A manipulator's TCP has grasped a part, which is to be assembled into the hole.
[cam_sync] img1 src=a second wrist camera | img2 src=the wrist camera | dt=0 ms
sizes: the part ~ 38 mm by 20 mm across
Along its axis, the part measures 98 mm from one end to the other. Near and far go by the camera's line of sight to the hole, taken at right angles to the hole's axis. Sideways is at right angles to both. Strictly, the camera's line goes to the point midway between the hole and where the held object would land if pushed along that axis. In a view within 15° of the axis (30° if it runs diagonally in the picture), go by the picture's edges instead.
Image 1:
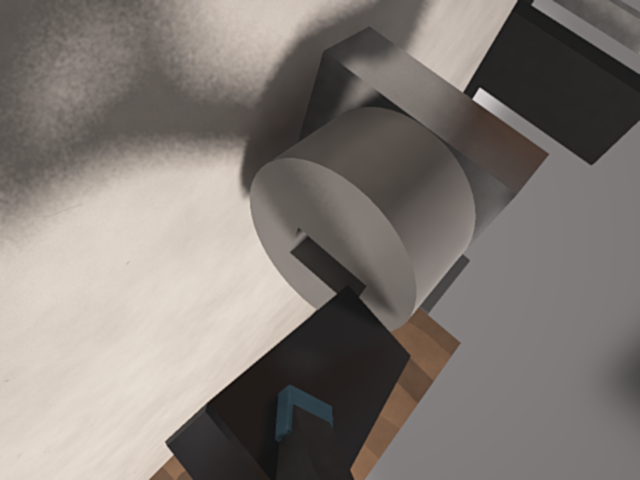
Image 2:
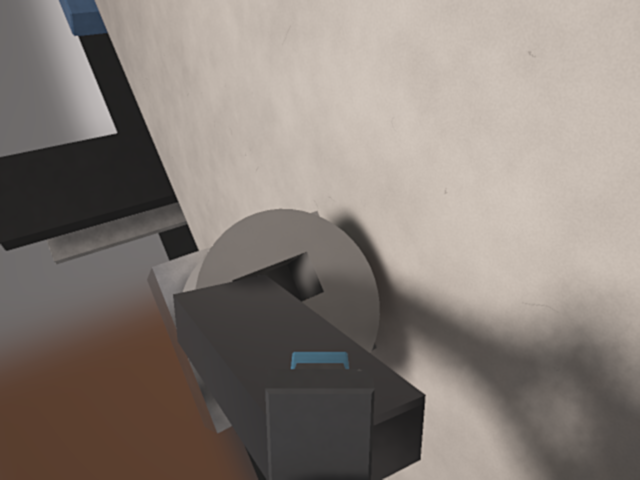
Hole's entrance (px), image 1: (325, 268)
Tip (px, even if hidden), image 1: (363, 332)
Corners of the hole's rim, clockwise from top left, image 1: (298, 227), (366, 286), (352, 307), (289, 252)
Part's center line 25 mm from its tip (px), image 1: (342, 357)
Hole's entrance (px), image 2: (279, 286)
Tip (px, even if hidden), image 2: (221, 305)
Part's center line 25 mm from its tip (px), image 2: (246, 331)
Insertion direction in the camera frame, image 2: [-0.39, 0.26, 0.88]
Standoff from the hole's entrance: 11.0 mm
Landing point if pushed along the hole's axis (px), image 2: (216, 309)
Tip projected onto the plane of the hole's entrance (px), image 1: (378, 315)
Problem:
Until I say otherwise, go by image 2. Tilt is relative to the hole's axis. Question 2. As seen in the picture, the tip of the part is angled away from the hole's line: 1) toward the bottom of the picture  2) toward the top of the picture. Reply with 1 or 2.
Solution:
2
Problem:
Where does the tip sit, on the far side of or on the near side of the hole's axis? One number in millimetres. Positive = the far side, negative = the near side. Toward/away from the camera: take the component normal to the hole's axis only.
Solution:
-30.1
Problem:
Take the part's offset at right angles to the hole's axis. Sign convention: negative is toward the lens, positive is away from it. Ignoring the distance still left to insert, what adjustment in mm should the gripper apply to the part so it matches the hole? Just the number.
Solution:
30.1
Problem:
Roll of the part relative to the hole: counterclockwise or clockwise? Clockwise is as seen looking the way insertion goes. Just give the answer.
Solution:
Clockwise
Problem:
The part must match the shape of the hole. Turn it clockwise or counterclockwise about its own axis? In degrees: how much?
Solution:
9.4° counterclockwise
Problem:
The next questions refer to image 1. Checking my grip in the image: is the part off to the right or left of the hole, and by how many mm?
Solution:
Right, 30.4 mm
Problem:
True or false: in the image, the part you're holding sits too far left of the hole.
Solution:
False
